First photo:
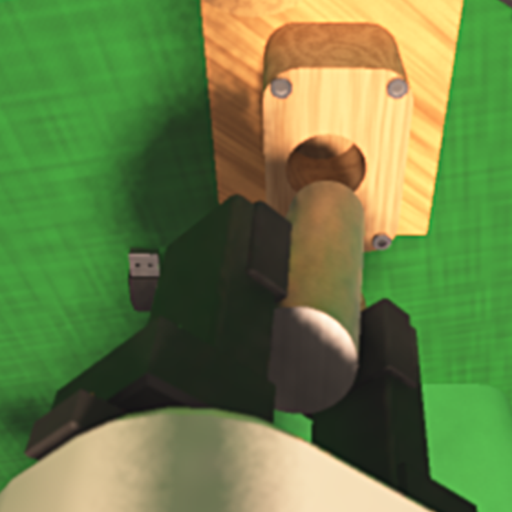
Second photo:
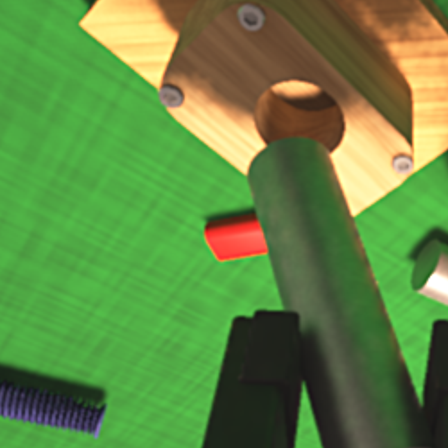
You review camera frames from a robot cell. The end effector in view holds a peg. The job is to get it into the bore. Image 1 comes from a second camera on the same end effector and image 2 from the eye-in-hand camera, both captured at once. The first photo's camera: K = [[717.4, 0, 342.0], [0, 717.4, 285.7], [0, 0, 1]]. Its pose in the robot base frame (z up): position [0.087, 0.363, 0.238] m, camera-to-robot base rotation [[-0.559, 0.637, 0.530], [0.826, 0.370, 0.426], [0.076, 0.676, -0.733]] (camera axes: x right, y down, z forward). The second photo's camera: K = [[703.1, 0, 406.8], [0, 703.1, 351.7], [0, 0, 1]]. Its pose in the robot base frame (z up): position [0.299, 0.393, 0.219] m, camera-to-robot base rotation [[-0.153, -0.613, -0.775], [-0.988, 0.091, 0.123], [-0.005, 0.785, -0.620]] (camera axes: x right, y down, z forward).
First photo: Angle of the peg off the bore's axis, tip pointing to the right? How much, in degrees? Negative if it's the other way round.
5

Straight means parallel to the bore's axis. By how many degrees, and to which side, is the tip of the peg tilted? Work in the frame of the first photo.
5° to the right

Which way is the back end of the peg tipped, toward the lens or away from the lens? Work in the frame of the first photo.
Toward the lens

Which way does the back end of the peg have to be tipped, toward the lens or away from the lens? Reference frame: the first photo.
Away from the lens
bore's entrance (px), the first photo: [326, 169]
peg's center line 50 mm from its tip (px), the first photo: [312, 284]
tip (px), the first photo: [326, 218]
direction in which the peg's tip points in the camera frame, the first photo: [0.05, -0.40, 0.92]
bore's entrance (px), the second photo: [299, 123]

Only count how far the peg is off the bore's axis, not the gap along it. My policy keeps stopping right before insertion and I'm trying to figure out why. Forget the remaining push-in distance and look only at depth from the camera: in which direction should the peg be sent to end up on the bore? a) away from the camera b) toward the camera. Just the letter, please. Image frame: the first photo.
b

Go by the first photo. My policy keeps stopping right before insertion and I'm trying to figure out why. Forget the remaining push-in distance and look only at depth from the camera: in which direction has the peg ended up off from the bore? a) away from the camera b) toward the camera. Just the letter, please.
a
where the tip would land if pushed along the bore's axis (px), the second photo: [299, 118]
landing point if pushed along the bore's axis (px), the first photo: [322, 173]
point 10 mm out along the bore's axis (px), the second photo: [296, 144]
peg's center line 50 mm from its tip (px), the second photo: [340, 327]
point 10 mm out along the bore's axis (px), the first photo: [328, 187]
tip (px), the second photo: [290, 170]
